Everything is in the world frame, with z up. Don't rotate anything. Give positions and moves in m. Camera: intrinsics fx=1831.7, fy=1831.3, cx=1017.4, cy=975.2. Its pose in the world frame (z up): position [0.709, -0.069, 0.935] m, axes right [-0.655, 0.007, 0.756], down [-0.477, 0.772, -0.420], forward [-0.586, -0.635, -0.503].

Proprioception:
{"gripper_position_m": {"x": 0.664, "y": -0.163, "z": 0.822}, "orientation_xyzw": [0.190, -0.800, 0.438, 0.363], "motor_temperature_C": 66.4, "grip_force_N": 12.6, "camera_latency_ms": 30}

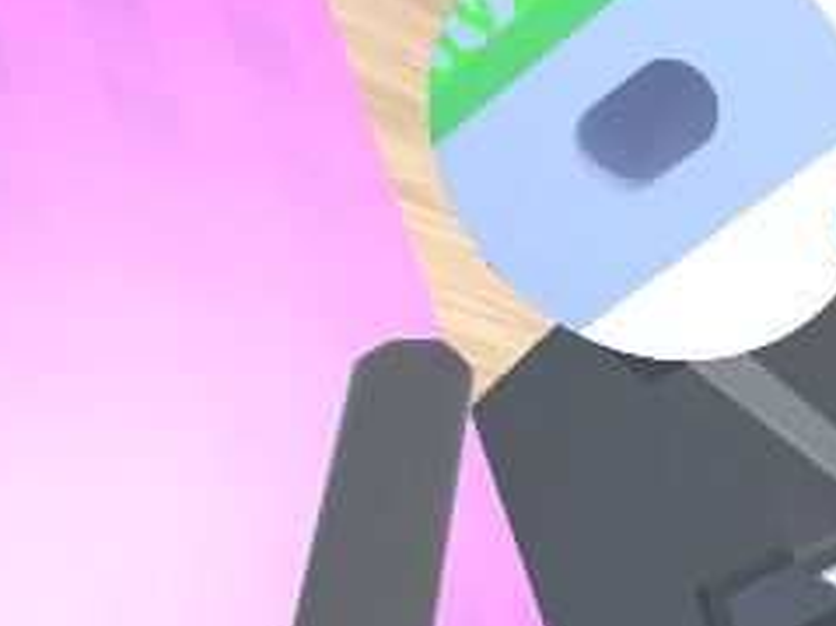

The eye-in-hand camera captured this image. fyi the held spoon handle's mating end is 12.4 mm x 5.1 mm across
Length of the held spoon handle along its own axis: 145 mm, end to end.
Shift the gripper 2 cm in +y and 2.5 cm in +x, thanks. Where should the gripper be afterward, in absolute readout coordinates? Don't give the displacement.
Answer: {"x": 0.689, "y": -0.143, "z": 0.822}

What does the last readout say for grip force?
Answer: 12.6 N

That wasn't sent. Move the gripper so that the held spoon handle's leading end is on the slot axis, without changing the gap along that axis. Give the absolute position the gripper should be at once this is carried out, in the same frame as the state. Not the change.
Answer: {"x": 0.661, "y": -0.164, "z": 0.852}
